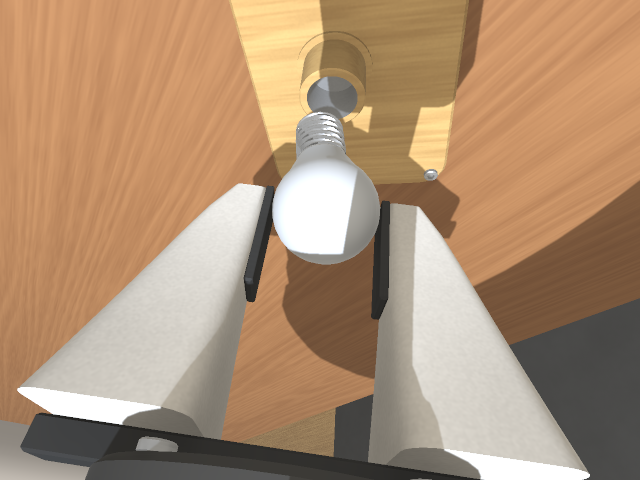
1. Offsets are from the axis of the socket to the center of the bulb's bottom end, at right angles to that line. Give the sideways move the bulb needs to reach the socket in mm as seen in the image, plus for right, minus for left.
+2.9 mm
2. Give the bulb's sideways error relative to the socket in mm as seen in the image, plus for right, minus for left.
-2.9 mm
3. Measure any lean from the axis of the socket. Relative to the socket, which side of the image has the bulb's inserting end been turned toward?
Left
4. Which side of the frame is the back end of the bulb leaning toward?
Right
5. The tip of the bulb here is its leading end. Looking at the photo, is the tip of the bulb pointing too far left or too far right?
It's pointing too far left.
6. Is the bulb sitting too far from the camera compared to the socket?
Yes
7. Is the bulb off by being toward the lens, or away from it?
Away from the lens, 6.3 mm.
